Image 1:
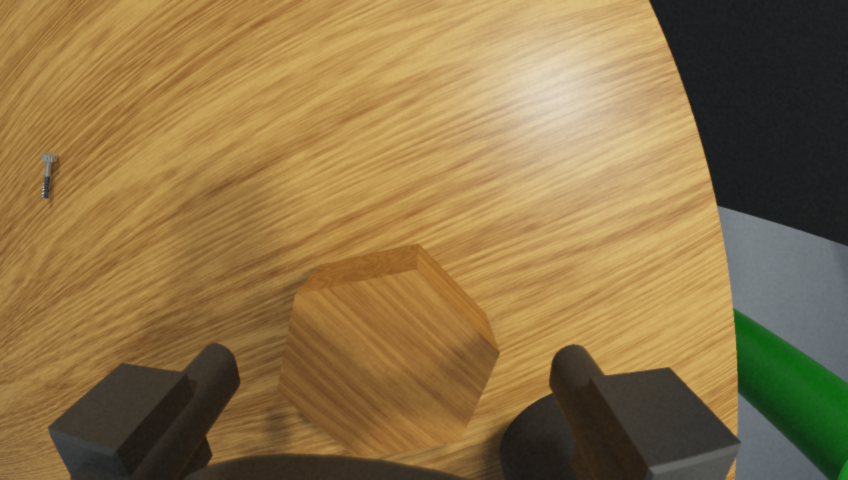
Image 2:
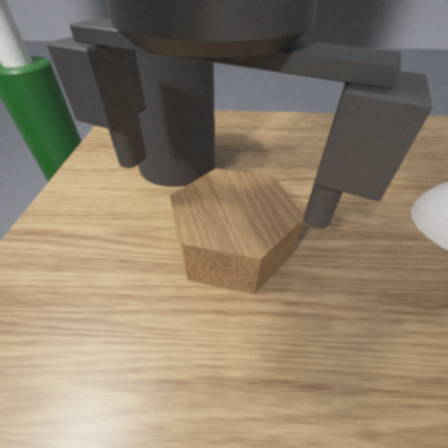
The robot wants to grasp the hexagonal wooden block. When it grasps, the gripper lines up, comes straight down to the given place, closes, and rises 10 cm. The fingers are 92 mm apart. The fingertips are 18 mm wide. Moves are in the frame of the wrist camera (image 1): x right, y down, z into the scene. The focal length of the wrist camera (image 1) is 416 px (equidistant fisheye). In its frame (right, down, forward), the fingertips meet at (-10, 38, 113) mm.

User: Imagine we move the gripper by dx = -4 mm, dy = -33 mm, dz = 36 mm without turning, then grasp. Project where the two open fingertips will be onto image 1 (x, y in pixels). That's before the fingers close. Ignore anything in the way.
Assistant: (266, 255) and (512, 253)

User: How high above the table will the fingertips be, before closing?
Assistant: 16 mm

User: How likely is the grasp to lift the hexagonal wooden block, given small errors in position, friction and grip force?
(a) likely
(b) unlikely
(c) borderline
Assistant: c

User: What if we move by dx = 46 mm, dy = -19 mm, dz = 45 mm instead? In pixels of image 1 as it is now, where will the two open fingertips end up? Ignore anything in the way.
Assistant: (399, 292) and (623, 286)

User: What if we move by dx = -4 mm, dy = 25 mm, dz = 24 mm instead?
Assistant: (264, 412) and (515, 416)
